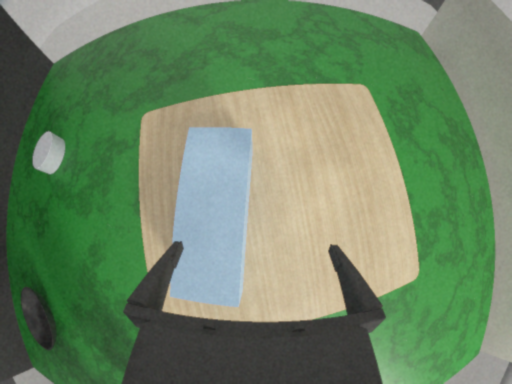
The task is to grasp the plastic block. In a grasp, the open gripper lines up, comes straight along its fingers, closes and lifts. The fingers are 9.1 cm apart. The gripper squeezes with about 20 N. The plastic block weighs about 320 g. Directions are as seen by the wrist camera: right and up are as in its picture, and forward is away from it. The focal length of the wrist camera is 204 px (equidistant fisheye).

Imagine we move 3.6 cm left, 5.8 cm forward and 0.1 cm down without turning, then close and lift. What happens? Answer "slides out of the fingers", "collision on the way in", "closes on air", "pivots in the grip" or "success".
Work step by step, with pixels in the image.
Open fingertips: (169, 227) and (266, 232)
Their height above the table: 1.5 cm
Way in: clear.
The fingers overlap it by 4.5 cm from their tips.
Width at the pads: 5.4 cm
Once gripped, the pads press on it head-on.
Weight: about 320 g
Center of mass: (214, 214)
The pads can hold that.
Answer: success

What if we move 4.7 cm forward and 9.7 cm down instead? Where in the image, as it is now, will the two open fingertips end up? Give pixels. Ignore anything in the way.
(209, 325) and (302, 327)

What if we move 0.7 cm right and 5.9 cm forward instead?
(212, 228) and (313, 230)
